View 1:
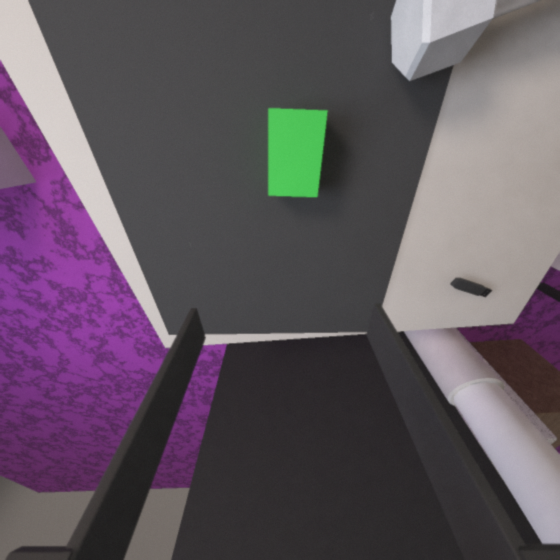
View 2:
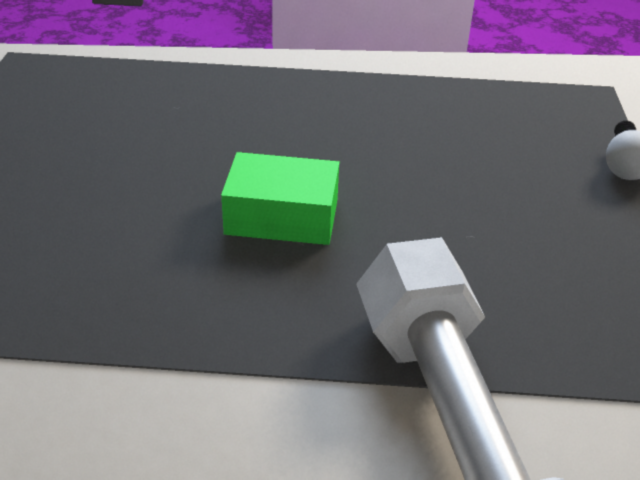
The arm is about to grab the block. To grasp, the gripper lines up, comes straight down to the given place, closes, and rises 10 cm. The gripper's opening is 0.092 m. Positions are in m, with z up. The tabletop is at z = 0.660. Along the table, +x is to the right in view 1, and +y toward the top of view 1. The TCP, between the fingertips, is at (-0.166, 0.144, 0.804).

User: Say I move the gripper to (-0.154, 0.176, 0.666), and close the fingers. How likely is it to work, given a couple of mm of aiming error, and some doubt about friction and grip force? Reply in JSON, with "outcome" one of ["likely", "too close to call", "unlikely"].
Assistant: {"outcome": "too close to call"}

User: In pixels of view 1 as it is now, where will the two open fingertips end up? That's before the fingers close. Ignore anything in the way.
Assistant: (249, 201) and (341, 198)

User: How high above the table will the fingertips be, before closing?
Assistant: 0.006 m
